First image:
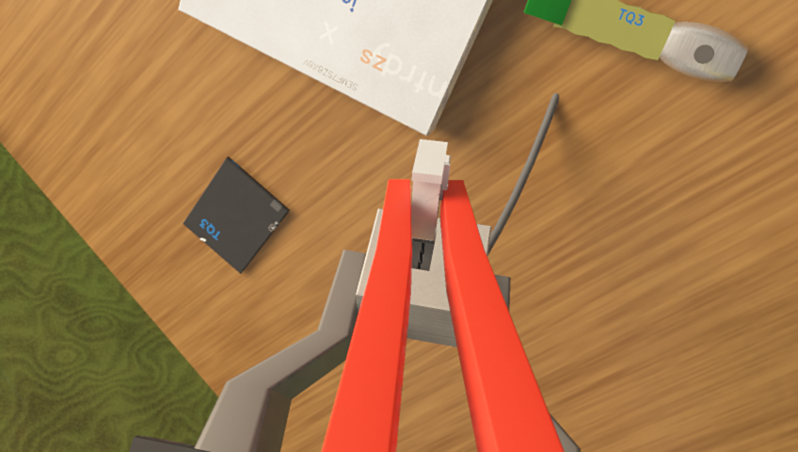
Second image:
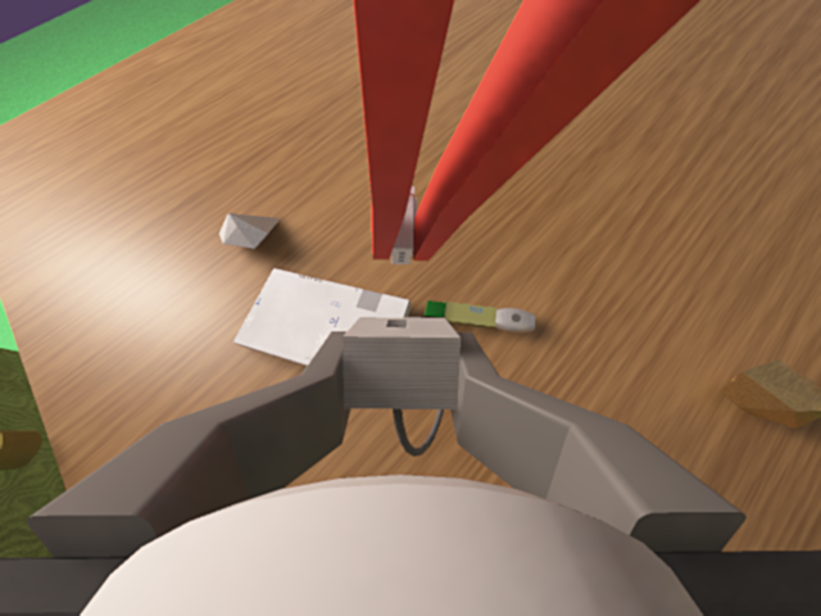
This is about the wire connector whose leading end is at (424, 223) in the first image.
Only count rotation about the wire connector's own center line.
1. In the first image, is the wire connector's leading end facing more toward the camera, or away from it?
away
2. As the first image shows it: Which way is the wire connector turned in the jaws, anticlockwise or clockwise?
clockwise
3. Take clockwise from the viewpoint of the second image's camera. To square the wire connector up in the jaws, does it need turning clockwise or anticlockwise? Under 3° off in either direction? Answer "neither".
clockwise
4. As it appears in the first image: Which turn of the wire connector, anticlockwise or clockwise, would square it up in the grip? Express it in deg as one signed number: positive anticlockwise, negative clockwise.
8
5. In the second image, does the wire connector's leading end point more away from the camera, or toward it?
toward
